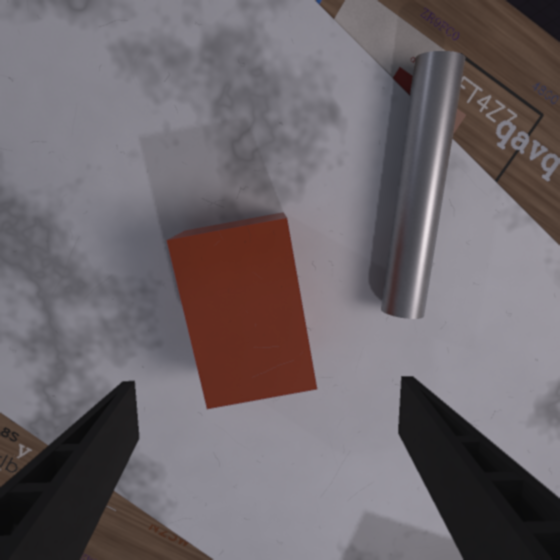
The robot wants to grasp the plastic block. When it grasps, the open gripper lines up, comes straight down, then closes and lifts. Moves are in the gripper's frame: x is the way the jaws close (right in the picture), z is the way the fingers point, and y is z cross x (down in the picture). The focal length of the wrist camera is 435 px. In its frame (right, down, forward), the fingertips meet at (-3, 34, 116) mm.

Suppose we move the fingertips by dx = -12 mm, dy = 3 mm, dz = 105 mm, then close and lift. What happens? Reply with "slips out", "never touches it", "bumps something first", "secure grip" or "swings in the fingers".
secure grip

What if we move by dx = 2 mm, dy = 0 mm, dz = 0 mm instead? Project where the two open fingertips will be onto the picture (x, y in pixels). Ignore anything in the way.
(143, 410) and (404, 405)

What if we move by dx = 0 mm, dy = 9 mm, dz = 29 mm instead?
(164, 390) and (372, 387)
